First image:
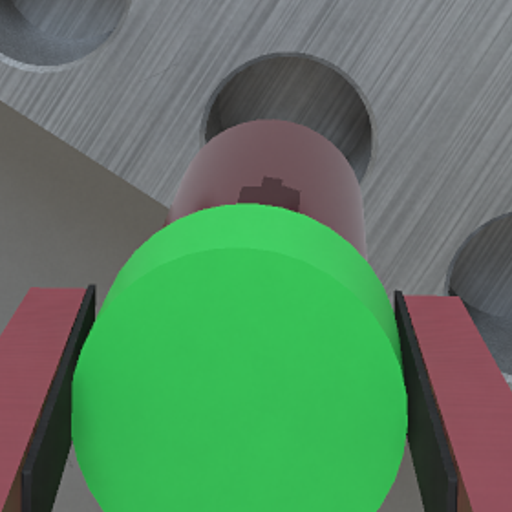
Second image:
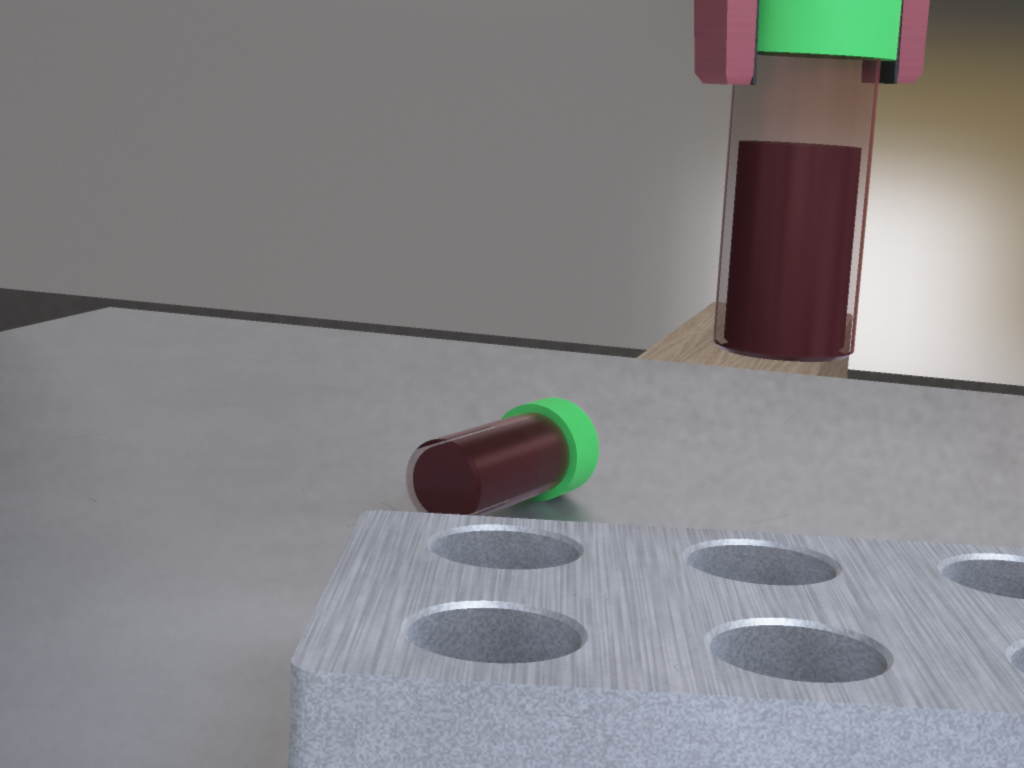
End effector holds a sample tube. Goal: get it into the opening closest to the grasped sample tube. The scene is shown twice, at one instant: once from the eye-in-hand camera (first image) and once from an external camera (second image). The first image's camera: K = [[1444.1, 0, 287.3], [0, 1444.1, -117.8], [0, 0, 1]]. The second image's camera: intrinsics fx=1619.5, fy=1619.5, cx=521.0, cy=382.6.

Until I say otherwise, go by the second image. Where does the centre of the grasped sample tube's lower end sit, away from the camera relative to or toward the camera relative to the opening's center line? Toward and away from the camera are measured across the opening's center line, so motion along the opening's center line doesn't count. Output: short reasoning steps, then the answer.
The second image: tip at (782, 350), opening at (761, 561)
The first image: tip at (270, 209), opening at (288, 140)
Let g be the gap along the axis, d the offset away from the second image's camera, and s the offset to the right in the second image
s ≈ 0.6 mm
In the second image it looks 38.7 mm out along the axis: 0.96 g + 0.28 d = 38.7
In the first image it looks 9.7 mm out along the axis: 0.22 g + 0.81 d - 0.54 s = 9.7
Solving: g = 39.9 mm, d = 1.5 mm
Answer: away
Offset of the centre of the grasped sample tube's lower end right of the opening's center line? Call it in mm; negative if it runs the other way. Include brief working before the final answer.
Tip at (782, 350), opening at (761, 561)
Gap along the axis ≈ 39.9 mm
Pushed straight in, it lands at (765, 559)
Its miss has a component of 3.4 px right
Scale that way ≈ 5.38 px/mm
Offset = 3.4 / 5.38 = 0.6 mm
Answer: 0.6
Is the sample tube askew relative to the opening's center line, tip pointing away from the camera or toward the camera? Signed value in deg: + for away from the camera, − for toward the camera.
0
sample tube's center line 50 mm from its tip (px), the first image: (249, 342)
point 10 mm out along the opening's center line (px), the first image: (286, 155)
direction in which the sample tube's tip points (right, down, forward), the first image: [0.03, -0.05, 1.00]
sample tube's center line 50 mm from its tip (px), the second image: (805, 74)
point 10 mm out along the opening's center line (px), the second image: (765, 509)
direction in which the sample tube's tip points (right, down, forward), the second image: [-0.05, 0.98, 0.18]
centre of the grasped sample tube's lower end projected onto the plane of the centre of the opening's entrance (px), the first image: (280, 144)
